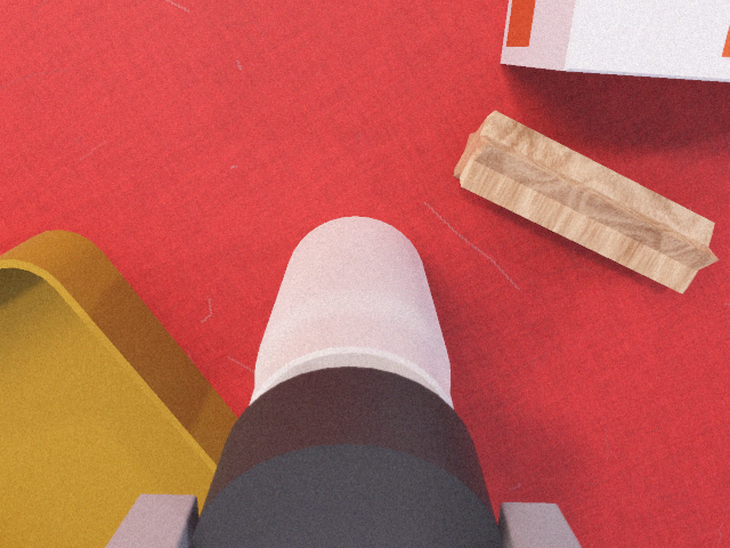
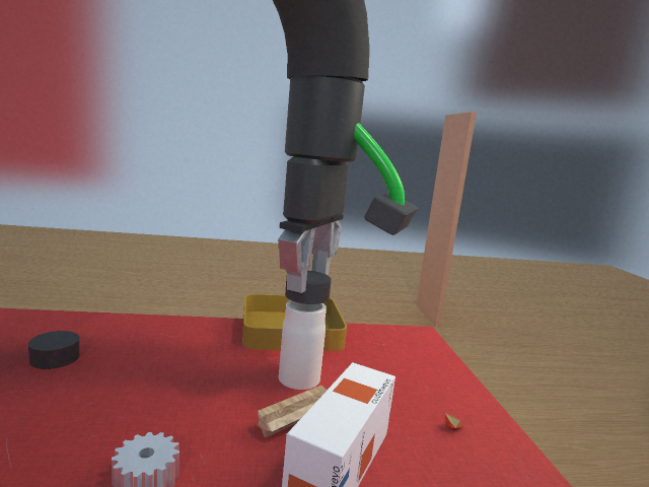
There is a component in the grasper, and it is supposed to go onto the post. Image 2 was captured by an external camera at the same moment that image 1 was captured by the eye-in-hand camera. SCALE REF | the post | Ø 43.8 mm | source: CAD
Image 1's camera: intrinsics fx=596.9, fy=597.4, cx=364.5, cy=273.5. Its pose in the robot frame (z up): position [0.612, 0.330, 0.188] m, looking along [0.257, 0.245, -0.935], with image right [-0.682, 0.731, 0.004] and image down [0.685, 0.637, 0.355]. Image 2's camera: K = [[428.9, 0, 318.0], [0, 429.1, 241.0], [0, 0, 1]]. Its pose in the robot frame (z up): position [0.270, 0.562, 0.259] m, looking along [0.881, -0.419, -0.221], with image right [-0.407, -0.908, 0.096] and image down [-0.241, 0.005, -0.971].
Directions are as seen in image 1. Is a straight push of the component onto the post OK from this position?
Yes. It's lined up and straight, so guide it straight on.
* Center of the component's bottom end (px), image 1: [350, 478]
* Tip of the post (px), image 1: [351, 445]
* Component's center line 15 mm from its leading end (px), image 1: [348, 541]
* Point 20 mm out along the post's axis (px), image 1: [349, 518]
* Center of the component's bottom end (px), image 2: [307, 296]
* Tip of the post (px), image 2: [306, 304]
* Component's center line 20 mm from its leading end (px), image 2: [308, 278]
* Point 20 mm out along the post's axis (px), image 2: [307, 287]
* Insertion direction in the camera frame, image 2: [-0.10, 0.97, 0.22]
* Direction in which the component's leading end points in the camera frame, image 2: [-0.10, 0.97, 0.22]
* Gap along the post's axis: 10.1 mm
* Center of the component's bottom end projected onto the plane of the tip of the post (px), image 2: [306, 304]
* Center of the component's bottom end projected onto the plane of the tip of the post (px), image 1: [351, 445]
